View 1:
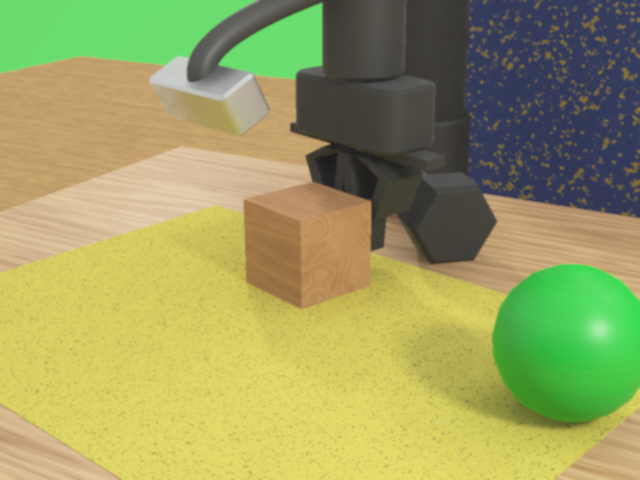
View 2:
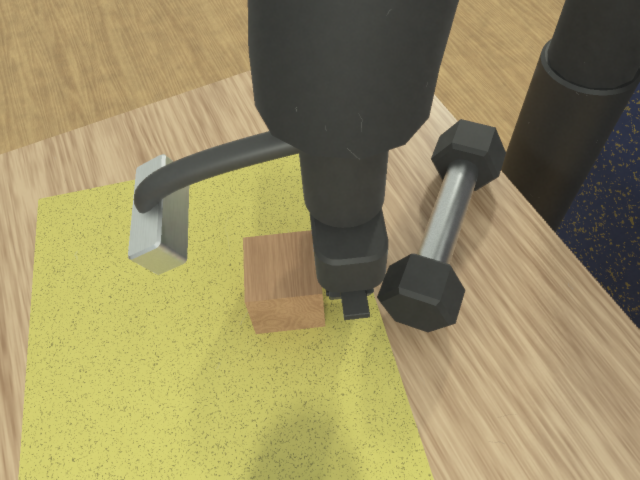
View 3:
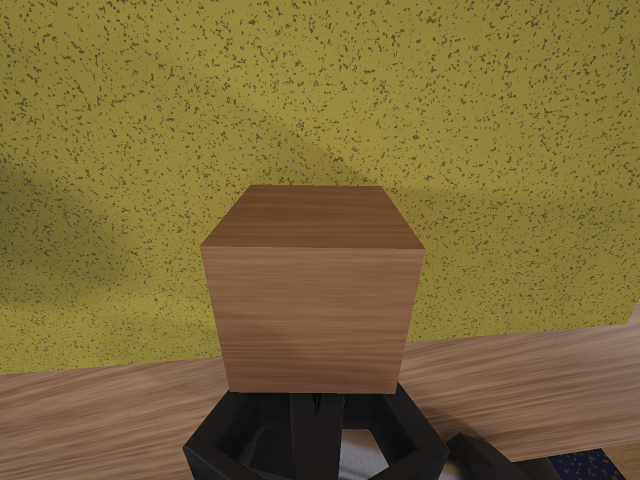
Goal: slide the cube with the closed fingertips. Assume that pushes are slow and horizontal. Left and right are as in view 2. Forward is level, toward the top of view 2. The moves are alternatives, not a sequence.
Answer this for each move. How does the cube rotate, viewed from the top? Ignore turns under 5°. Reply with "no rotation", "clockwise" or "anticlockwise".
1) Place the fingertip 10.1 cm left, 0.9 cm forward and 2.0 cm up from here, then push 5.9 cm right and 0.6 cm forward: clockwise
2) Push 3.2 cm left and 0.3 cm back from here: no rotation
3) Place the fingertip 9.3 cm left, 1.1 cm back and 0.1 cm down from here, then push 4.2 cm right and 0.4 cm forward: no rotation
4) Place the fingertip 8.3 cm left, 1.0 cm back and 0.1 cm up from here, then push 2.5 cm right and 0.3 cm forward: no rotation
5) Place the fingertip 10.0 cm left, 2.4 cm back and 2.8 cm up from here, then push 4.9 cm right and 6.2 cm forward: clockwise
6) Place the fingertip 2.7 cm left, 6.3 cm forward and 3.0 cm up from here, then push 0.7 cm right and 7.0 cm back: clockwise
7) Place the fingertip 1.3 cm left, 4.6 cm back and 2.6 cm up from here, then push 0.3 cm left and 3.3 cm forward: anticlockwise
